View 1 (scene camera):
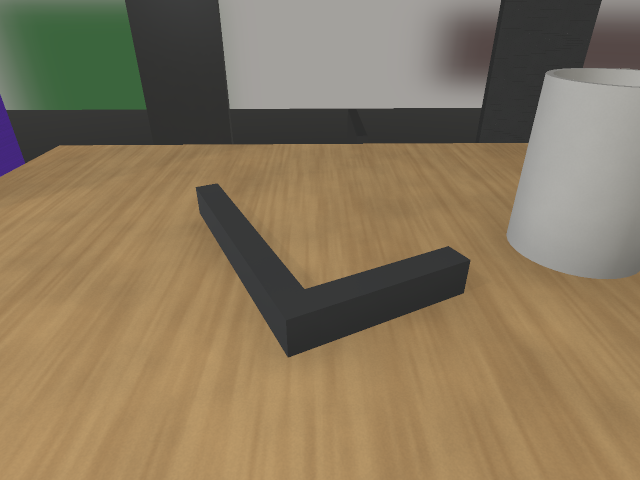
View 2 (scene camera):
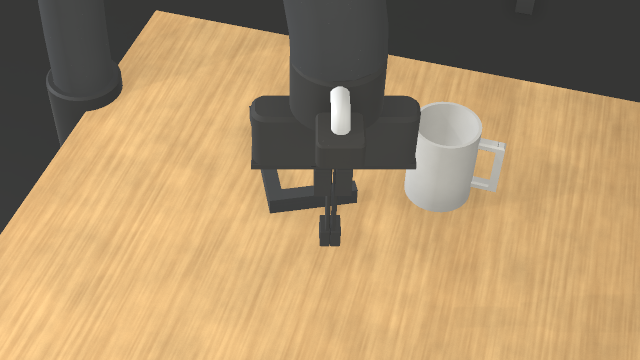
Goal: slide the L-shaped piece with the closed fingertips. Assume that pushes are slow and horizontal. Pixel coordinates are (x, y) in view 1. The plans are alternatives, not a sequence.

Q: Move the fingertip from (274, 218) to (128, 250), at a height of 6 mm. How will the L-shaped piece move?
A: It slides, and turns counterclockwise by about 40° (seen from above).

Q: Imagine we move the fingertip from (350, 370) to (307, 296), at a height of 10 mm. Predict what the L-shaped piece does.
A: It slides along with almost no turn.

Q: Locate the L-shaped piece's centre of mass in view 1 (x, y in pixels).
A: (288, 261)
